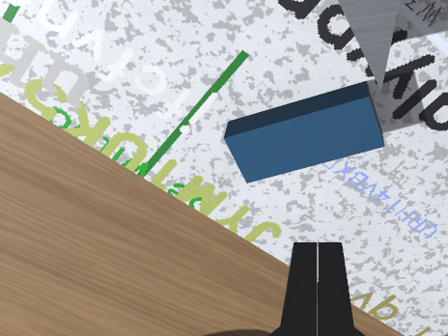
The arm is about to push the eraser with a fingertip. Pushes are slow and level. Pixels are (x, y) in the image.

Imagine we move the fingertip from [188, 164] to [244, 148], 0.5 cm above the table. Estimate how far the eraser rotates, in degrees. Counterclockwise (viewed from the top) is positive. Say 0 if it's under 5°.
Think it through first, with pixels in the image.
In the image, it goes mostly right.
The center of mass is at [304, 133].
The push's line passes through the center of mass.
Pushing right, through the center of mass, slides it with almost no turn.
Answer: 0
